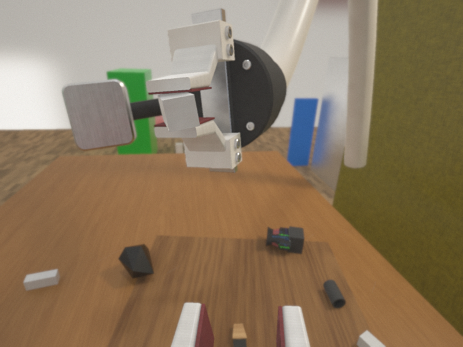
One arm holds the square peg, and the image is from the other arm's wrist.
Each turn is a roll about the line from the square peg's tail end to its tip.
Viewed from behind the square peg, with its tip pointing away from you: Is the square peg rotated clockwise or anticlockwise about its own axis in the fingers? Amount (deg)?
4.4 degrees clockwise
